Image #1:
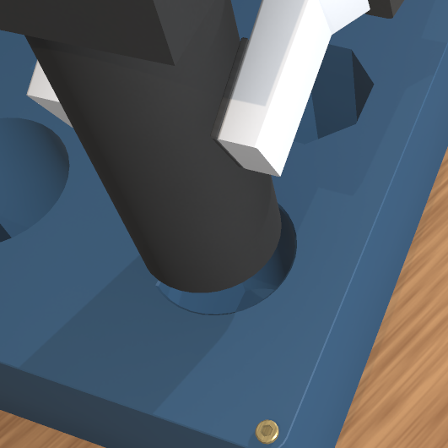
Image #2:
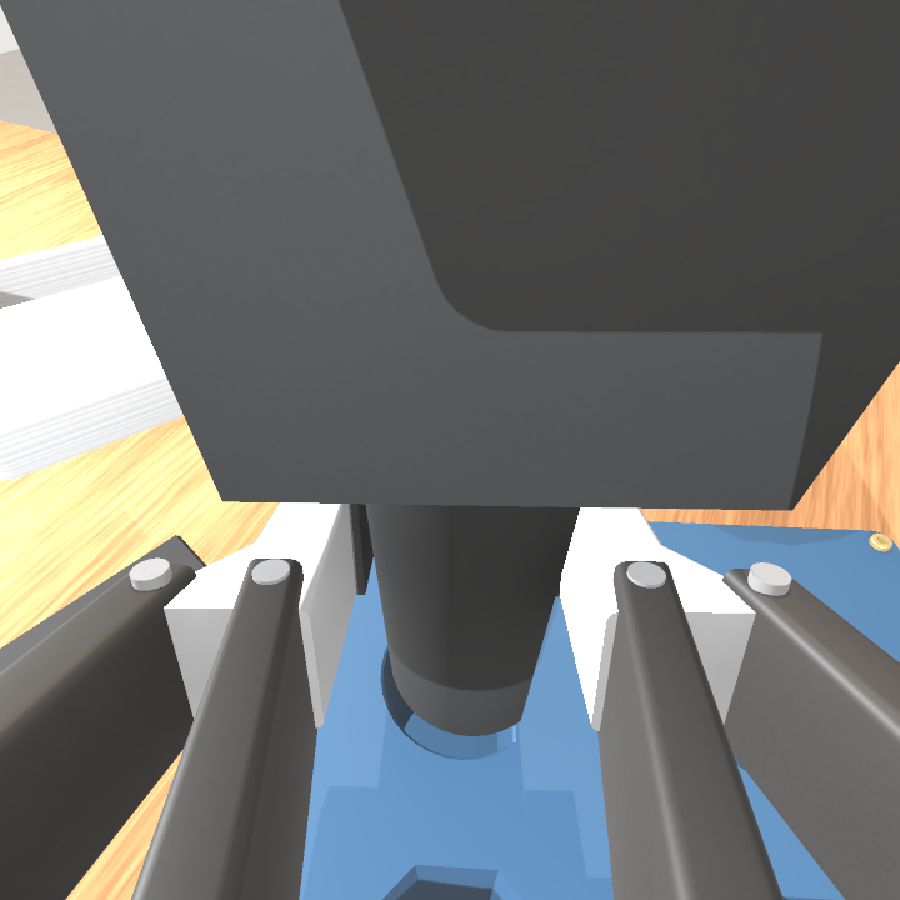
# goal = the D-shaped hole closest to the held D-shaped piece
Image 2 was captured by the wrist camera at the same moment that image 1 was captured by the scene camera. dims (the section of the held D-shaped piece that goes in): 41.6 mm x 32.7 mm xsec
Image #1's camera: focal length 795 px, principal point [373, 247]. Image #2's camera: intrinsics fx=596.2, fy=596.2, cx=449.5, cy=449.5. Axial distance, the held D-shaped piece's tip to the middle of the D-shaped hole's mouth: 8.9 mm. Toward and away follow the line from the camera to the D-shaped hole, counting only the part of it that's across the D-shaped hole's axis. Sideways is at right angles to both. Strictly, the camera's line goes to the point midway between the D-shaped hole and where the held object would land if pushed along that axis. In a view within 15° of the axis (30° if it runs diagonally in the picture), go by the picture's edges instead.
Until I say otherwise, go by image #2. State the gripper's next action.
Roll the held D-shaped piece 2° clockwise, as seen from its rear end. Shift the held D-shaped piece 1.5 mm left. Then slide it straight in.
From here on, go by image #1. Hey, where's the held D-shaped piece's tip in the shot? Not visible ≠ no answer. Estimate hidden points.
[210, 232]
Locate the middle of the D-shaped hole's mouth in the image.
[222, 248]
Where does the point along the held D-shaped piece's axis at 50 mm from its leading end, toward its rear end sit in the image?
[168, 117]
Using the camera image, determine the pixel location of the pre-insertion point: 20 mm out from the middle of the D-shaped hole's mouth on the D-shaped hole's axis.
[208, 211]
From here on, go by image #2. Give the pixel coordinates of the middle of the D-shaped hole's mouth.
[464, 670]
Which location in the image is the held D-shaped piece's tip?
[470, 653]
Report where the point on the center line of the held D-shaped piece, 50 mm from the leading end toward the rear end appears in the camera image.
[479, 547]
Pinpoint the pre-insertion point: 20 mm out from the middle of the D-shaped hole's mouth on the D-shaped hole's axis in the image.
[465, 635]
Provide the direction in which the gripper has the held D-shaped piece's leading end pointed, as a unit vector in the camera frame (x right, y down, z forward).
[-0.01, 0.68, 0.74]
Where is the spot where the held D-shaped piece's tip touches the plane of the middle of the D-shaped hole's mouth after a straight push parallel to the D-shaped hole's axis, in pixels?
[469, 668]
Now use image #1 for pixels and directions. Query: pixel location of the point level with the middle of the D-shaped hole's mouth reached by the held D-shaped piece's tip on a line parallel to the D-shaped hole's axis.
[217, 248]
